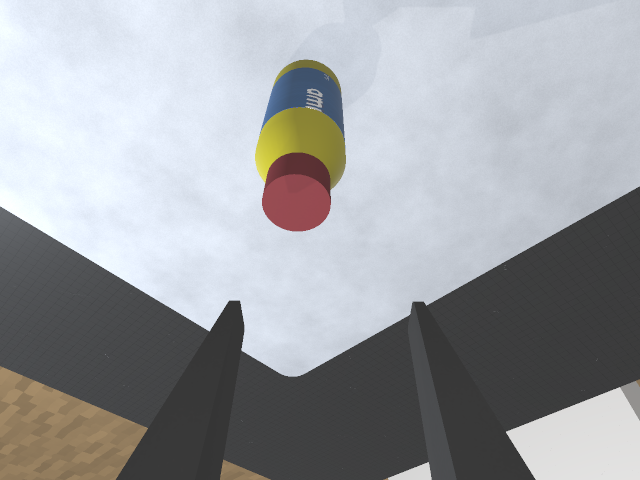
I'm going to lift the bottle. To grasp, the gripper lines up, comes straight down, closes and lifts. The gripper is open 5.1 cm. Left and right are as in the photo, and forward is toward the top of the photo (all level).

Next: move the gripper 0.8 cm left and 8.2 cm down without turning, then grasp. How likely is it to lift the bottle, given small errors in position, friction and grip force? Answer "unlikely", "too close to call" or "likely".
likely
